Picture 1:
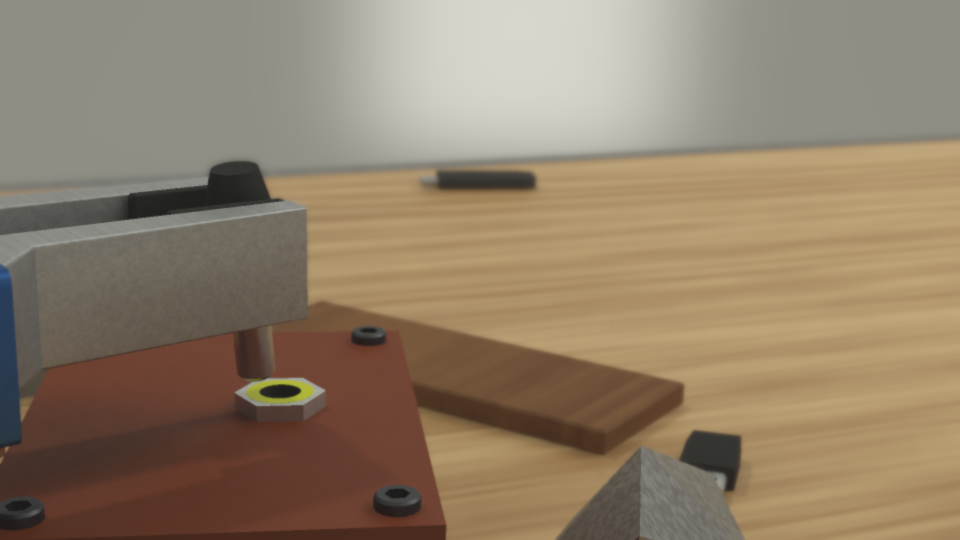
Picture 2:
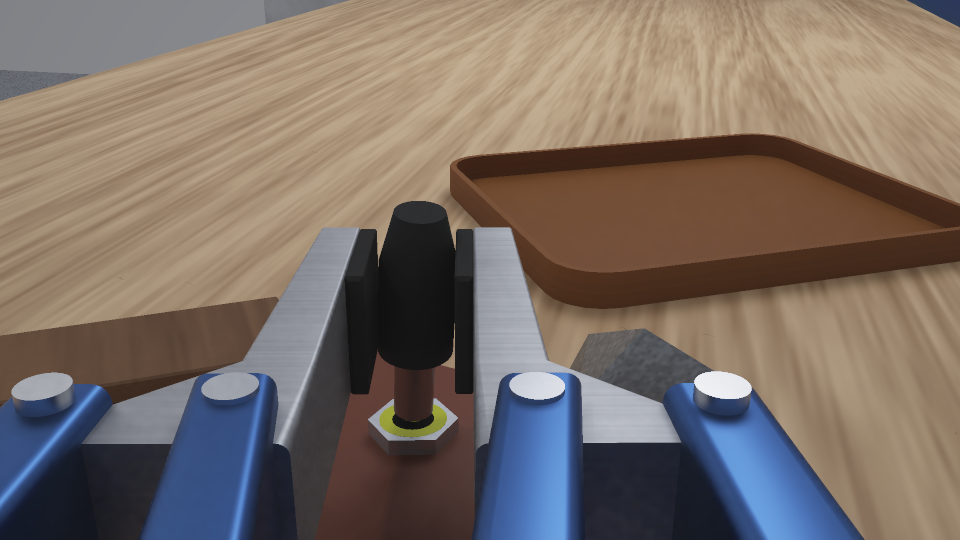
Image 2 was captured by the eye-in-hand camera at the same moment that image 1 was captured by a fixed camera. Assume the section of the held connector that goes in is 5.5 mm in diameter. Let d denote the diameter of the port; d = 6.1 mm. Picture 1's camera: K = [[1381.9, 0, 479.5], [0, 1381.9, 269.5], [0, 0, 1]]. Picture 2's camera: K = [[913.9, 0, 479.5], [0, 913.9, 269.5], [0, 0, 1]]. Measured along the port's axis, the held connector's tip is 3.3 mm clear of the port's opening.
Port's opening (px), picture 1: [280, 391]
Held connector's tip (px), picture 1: [257, 375]
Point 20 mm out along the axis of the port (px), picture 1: [278, 259]
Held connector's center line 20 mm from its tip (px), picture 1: [242, 245]
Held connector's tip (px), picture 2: [413, 413]
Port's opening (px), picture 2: [413, 418]
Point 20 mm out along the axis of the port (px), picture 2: [409, 293]
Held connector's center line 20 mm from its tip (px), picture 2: [417, 290]
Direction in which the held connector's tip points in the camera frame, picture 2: [-0.06, 0.87, 0.48]
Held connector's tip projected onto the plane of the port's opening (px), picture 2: [413, 433]
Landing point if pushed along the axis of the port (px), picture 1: [257, 397]
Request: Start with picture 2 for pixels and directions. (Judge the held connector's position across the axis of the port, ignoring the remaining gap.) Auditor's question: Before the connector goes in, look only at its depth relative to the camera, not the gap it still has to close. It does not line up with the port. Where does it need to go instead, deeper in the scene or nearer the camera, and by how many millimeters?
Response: Deeper in the scene, 3.9 mm
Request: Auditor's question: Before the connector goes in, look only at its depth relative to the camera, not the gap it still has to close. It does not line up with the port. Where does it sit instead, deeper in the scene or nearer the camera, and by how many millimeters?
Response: Nearer the camera, 3.9 mm
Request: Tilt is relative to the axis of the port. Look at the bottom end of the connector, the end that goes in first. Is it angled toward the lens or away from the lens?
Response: away
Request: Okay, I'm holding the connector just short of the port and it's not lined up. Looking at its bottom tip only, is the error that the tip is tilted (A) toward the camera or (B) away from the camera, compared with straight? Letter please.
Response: B
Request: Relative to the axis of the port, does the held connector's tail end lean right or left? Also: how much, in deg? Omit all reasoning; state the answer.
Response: 2.8° right
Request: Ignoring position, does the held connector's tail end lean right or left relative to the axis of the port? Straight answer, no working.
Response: Right
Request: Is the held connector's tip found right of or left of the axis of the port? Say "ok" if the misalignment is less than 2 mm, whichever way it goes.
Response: ok
